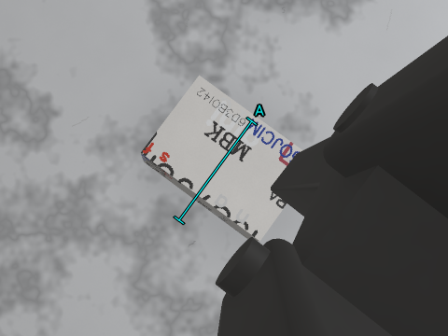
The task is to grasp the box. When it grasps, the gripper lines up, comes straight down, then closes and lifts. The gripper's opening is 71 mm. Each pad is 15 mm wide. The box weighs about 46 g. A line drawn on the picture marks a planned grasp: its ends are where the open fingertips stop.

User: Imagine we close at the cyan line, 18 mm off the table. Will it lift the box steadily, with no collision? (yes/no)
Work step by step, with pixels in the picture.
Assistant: Open fingertips: (179, 220) and (251, 121)
Way in: clear.
The fingers overlap it by 28 mm from their tips.
Width at the pads: 51 mm
Once gripped, the pads press on it head-on.
Weight: about 46 g
Center of mass: (224, 161), 2 mm horizontally from the middle of where it's gripped
The pads can hold that.
Answer: yes
